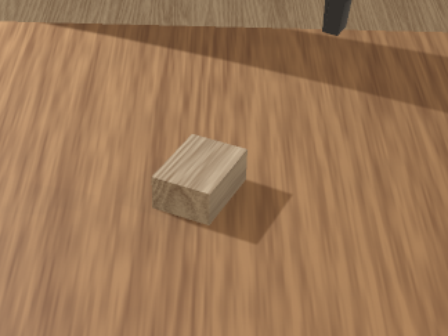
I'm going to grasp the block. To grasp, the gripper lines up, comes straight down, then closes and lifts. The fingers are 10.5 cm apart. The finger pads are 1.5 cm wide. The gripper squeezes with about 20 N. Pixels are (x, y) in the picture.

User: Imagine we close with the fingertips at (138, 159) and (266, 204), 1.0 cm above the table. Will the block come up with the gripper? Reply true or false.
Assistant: true
